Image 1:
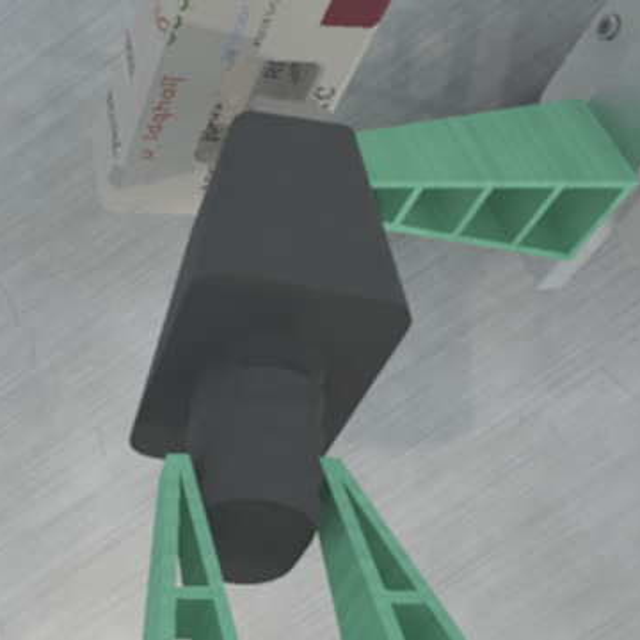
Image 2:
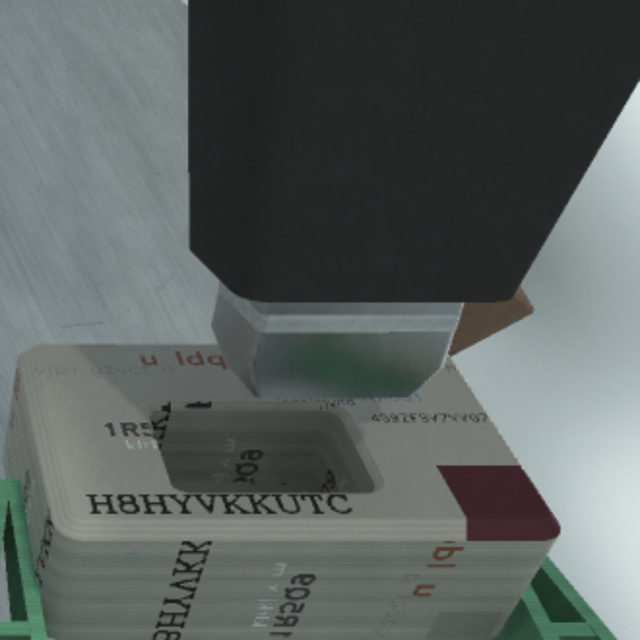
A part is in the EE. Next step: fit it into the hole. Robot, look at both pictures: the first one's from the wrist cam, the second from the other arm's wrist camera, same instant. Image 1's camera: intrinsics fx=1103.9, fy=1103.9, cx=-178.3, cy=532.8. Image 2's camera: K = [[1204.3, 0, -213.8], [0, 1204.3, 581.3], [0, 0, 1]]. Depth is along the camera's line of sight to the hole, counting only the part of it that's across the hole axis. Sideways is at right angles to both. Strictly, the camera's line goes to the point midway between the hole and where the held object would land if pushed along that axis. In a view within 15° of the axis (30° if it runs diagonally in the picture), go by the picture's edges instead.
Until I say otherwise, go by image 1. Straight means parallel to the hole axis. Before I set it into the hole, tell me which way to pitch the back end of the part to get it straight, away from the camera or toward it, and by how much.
Away from the camera by 7°
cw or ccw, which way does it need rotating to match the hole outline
cw
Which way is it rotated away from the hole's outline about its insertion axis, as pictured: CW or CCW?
CCW
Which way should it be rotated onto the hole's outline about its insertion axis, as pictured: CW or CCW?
CW
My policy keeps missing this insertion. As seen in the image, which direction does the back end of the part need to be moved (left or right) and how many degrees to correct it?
Right, 10 degrees
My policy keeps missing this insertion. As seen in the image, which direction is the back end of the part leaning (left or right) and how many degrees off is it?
Left, 10 degrees
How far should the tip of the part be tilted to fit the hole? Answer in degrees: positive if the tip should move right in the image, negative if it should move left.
-10°
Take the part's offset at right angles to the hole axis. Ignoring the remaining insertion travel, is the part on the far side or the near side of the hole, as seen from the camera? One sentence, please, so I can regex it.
It is on the near side.
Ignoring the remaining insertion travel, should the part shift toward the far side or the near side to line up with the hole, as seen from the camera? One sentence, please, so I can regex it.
It should shift toward the far side.
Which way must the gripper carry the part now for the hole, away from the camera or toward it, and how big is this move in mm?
Away from the camera, 2.5 mm.
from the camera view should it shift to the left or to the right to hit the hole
to the left
